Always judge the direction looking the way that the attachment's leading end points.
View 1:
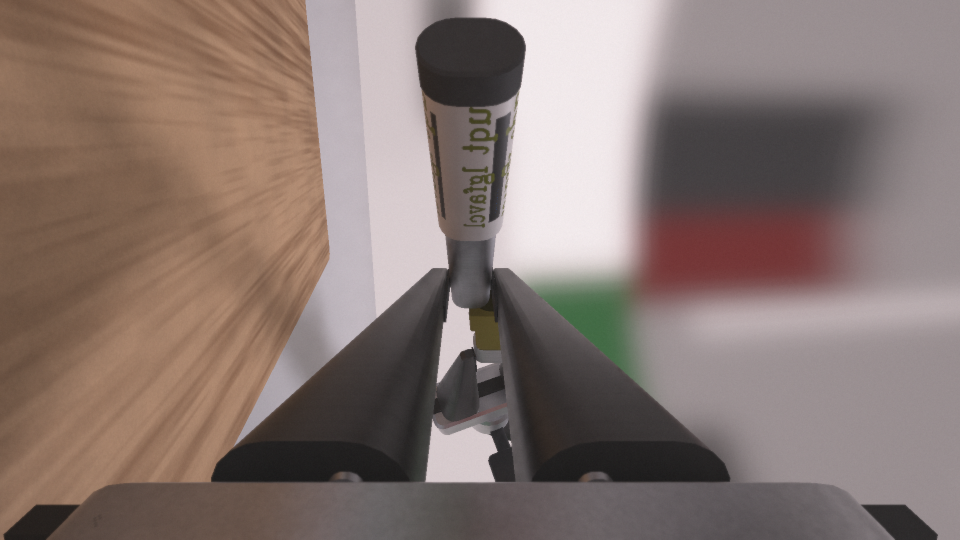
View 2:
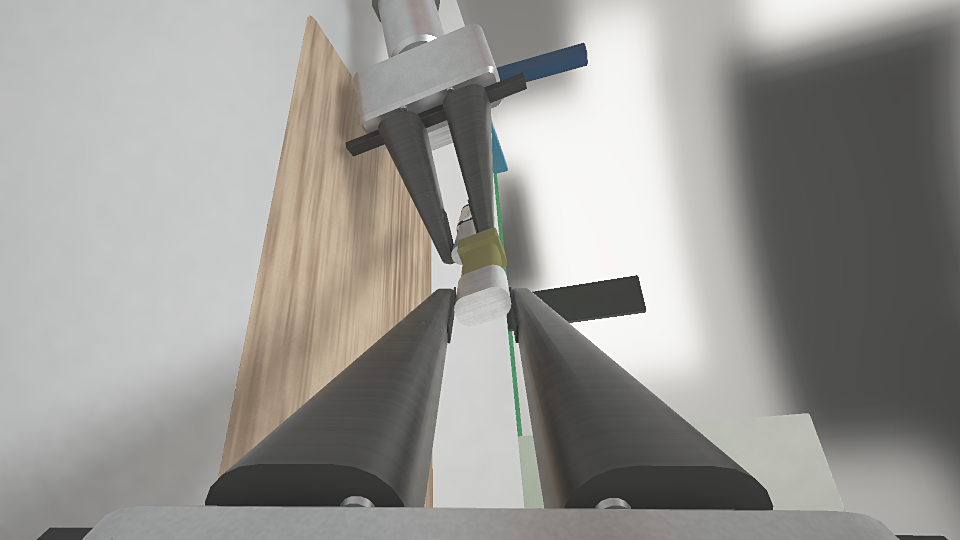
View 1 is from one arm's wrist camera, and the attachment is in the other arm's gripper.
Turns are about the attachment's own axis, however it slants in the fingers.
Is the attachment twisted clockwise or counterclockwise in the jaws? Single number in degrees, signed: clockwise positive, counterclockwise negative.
-20
